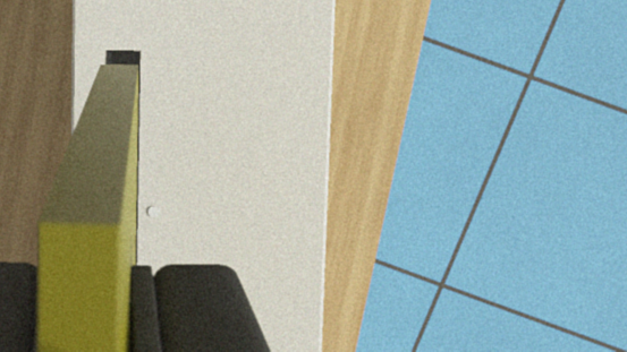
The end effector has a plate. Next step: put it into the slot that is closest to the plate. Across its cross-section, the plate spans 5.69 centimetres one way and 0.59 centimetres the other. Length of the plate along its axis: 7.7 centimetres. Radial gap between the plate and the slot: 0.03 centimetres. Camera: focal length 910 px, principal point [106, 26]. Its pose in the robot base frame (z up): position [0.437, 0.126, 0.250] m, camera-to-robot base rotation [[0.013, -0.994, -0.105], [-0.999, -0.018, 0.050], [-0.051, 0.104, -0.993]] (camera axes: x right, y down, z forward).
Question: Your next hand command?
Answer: It's lined up and straight, so slide it straight in.
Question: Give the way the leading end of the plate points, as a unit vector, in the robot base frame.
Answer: [0.00, 0.00, -1.00]
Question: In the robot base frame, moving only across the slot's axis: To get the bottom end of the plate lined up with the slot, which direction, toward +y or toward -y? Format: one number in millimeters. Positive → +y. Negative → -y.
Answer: 0
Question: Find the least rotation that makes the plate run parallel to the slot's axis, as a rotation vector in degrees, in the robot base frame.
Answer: [0, 0, 0]
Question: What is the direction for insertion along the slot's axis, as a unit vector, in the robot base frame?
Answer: [0.00, 0.00, -1.00]
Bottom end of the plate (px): [116, 241]
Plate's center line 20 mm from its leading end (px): [111, 291]
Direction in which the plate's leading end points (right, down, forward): [0.05, -0.10, 0.99]
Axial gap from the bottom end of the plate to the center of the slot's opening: 17 mm
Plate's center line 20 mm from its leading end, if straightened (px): [111, 291]
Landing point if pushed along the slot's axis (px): [120, 209]
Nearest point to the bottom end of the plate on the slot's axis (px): [116, 243]
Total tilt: 0°
